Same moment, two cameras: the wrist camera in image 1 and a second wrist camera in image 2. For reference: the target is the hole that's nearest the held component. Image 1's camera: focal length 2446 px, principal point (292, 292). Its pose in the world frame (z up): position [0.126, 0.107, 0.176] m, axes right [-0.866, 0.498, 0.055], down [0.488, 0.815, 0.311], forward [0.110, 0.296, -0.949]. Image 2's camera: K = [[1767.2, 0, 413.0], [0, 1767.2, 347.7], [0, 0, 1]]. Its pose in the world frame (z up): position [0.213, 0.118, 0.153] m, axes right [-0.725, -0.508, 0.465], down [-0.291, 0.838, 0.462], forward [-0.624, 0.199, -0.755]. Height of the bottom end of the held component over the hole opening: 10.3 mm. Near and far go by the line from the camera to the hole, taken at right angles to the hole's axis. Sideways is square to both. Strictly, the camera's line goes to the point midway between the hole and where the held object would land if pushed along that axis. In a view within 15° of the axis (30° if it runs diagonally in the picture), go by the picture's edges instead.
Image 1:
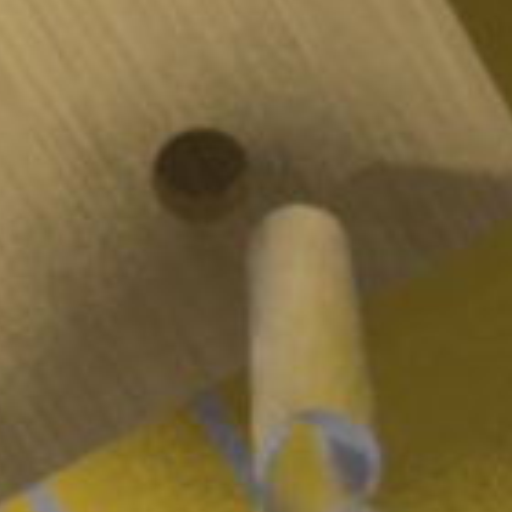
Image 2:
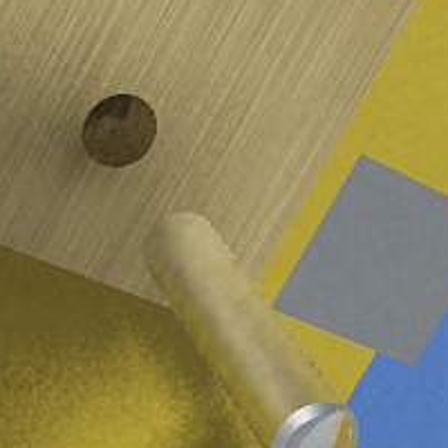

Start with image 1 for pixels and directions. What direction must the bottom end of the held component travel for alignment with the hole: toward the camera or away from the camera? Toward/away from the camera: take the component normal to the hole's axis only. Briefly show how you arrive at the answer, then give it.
Image 1: leading end at (297, 250), hole at (201, 176)
Image 2: leading end at (177, 244), hole at (119, 131)
Let g be the gap along the axis, d the offset away from image 1's camera, and s the offset to the right in image 1
s ≈ 5.3 mm
In image 1 it looks 4.9 mm out along the axis: 0.27 g + 0.96 d - 0.06 s = 4.9
In image 2 it looks 9.6 mm out along the axis: 0.49 g - 0.03 d + 0.87 s = 9.6
Solving: g = 10.3 mm, d = 2.5 mm
=> toward
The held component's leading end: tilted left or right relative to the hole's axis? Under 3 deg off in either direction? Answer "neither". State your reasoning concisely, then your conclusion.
Leading end at (297, 250)
30 mm back along its center line: (317, 464)
If it were straight, that would be at (332, 429)
The difference has a component of 18.7 px left
At about 20.26 px/mm, that's 18.7 / 20.26 = 0.9 mm
Its tail end leans asin(0.9 / 30) = 2° that way, so its leading end points right
=> neither
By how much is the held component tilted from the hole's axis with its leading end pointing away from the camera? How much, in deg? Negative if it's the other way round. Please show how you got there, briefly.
If it were straight, the held component would be seen about 17° from end-on
It's seen about 21° from end-on
Its tail end leans 21 - 17 = 4° away from the camera, so its leading end points toward the camera
=> -4
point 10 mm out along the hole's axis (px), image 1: (204, 220)
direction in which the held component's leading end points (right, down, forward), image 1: [-0.03, -0.37, 0.93]
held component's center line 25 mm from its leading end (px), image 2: (287, 402)
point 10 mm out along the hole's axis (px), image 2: (163, 178)
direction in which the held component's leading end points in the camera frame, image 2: [-0.41, -0.48, 0.78]
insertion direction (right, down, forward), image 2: [-0.46, -0.46, 0.76]
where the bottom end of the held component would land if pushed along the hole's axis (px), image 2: (133, 193)
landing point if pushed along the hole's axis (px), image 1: (288, 203)
